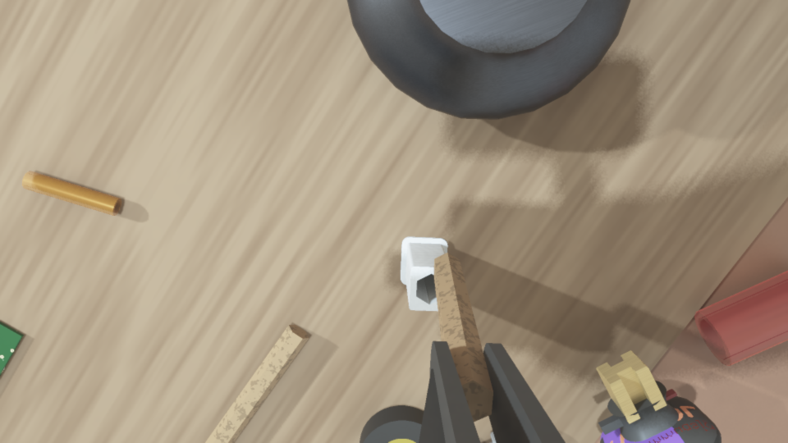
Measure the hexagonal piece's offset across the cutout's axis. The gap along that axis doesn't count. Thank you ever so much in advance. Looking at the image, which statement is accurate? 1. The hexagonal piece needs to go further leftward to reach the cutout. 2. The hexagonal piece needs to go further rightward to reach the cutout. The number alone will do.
1

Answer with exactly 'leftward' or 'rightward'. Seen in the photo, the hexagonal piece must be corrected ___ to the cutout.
leftward

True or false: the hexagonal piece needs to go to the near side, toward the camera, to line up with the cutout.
False

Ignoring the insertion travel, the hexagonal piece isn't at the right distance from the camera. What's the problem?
It's too close to the camera.

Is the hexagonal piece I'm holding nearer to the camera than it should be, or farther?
It's nearer than it should be.

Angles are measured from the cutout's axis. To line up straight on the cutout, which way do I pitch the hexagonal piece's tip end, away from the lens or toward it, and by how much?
Away from the lens, 2°

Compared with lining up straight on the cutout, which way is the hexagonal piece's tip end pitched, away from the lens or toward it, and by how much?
Toward the lens, 2°

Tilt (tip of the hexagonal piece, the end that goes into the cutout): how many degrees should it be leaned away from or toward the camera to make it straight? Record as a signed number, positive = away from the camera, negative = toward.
2°

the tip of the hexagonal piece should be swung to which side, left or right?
left

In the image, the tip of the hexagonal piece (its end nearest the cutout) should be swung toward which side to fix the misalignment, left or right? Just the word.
left

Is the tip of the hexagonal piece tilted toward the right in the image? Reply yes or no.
yes
